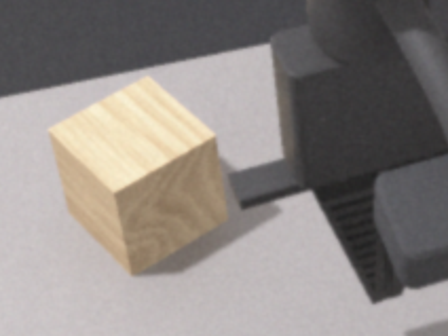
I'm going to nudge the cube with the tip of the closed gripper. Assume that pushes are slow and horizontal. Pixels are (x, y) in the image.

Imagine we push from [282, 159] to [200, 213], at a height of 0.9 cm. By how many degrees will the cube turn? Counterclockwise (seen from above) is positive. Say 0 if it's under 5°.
-33
